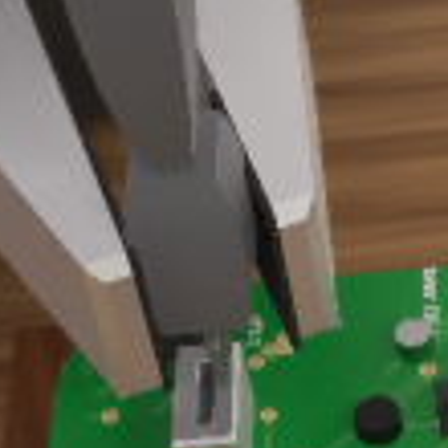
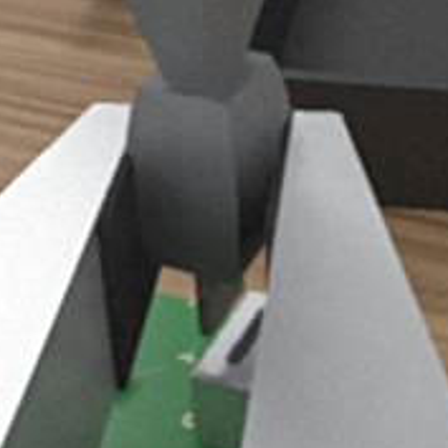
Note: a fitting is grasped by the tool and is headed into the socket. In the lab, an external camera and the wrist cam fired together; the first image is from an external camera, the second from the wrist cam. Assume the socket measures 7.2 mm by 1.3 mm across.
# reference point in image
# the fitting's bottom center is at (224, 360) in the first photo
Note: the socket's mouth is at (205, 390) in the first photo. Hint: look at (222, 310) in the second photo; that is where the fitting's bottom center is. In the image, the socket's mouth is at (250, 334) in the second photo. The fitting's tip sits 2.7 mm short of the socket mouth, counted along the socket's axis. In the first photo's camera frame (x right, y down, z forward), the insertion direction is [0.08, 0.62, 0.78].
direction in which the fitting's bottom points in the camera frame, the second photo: [-0.06, 0.84, 0.55]
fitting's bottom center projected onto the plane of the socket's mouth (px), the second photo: (223, 335)
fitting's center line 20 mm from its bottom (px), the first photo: (181, 179)
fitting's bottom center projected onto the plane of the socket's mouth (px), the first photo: (229, 381)

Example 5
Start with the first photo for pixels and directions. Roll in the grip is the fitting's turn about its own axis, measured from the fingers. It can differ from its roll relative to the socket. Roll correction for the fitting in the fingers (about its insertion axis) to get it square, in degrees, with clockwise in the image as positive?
-19°

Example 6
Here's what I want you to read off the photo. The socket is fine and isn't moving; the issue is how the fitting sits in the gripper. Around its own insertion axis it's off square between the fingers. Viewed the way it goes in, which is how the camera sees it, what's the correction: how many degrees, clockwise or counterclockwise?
19 degrees counterclockwise
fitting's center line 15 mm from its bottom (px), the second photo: (213, 165)

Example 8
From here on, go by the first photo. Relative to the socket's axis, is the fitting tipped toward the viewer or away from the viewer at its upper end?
away
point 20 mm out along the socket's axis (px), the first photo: (161, 220)

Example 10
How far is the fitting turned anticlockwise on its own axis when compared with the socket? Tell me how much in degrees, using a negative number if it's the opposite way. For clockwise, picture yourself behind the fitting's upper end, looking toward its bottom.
-1
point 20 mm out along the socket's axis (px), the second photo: (244, 137)

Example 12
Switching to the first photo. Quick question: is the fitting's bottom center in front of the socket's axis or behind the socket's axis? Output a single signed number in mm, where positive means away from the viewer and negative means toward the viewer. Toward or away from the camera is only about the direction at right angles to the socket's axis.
+0.3

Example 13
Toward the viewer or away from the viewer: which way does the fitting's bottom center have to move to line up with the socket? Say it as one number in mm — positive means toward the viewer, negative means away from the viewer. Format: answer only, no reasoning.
+0.3
